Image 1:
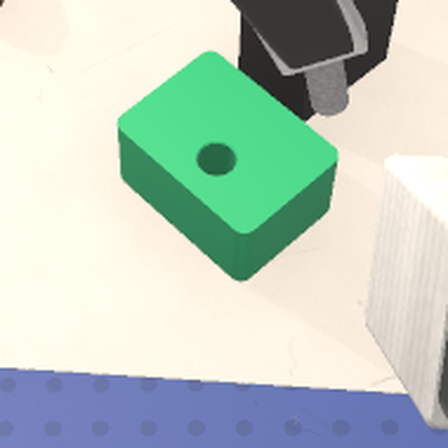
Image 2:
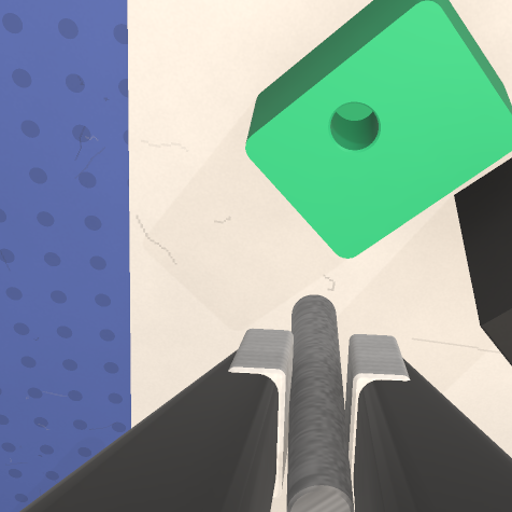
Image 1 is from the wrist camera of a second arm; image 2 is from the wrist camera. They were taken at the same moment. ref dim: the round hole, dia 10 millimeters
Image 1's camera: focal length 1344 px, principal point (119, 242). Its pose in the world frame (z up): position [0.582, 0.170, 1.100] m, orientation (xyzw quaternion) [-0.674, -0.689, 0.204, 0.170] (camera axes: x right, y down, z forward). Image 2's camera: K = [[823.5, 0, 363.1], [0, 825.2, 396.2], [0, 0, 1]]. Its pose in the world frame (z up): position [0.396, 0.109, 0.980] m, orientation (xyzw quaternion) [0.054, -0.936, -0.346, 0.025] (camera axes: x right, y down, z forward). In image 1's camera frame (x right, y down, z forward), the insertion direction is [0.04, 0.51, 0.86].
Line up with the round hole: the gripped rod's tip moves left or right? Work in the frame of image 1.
left
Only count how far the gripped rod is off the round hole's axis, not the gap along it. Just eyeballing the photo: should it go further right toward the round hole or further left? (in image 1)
It should go further left.
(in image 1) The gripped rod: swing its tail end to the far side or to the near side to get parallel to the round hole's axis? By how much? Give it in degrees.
near side, 1°
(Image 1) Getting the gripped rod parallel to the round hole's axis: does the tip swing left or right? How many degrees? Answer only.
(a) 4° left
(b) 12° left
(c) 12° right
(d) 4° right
b
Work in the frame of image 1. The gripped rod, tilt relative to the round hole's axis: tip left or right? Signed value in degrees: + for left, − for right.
-12
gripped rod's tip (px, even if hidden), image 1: (330, 102)
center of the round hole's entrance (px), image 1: (216, 158)
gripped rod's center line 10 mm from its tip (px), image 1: (325, 75)
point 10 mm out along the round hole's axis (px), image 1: (217, 135)
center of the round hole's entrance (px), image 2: (354, 128)
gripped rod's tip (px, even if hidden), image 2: (313, 314)
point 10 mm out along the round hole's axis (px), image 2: (354, 148)
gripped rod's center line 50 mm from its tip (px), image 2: (318, 453)
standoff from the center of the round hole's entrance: 31 mm
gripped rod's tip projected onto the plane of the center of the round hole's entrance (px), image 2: (318, 235)
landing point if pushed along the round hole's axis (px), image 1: (318, 176)
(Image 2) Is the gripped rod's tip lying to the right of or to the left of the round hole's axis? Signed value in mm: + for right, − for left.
-7
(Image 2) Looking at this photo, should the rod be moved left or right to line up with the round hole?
It should be moved right.
